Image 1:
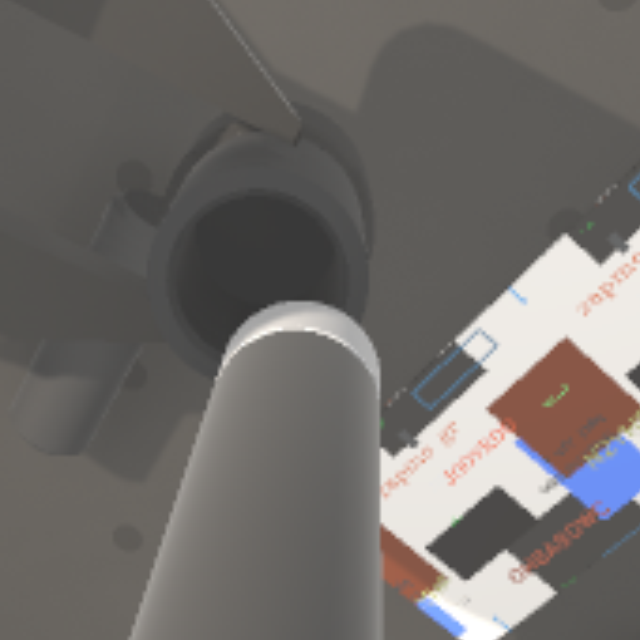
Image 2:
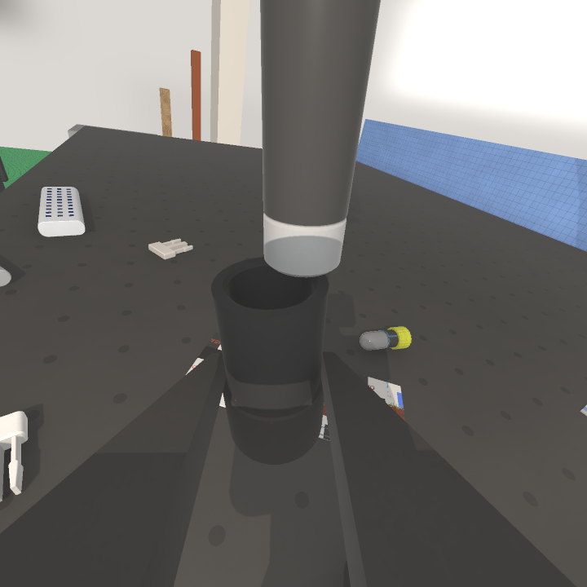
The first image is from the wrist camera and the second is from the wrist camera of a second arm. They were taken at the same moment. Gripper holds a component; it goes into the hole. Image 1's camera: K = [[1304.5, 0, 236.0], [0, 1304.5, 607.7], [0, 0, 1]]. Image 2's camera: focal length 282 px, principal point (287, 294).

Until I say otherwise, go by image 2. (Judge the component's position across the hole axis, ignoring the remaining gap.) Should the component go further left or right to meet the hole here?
left

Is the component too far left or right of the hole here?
right

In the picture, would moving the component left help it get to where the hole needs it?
Yes

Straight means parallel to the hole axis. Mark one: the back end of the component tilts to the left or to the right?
right

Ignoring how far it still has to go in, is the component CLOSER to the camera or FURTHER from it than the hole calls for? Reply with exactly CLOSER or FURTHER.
FURTHER

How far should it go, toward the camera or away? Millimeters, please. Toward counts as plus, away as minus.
+8.4 mm
